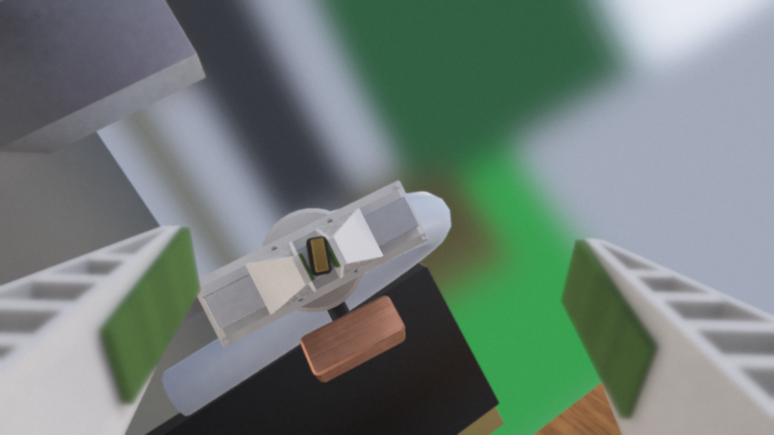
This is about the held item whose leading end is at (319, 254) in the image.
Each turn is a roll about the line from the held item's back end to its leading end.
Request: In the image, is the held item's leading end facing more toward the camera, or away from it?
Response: Toward
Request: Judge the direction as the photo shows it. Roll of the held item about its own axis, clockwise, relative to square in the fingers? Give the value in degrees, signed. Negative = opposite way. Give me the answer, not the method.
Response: +17
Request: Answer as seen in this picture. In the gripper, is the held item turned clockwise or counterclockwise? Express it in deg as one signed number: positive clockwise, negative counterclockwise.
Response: +17
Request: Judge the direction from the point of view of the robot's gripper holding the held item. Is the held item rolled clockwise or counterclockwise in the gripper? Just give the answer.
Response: Counterclockwise
